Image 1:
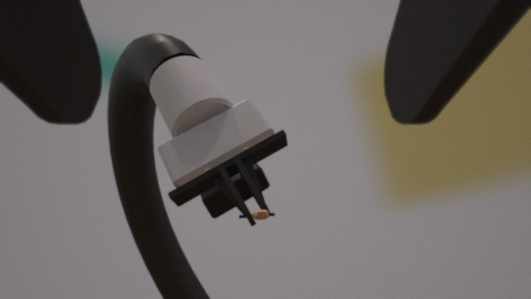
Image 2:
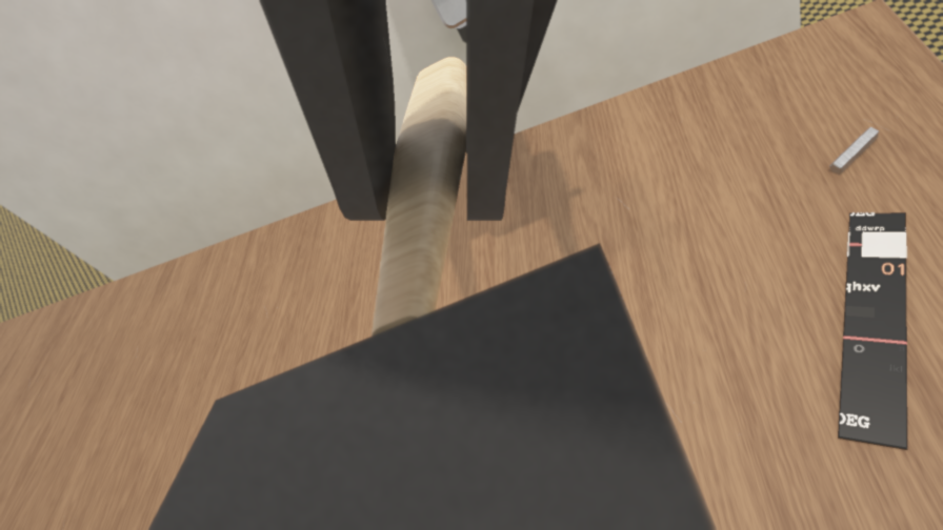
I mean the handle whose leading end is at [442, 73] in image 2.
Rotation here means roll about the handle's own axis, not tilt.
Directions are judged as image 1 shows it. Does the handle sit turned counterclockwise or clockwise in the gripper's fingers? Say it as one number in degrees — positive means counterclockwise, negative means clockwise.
-26
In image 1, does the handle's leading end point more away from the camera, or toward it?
toward
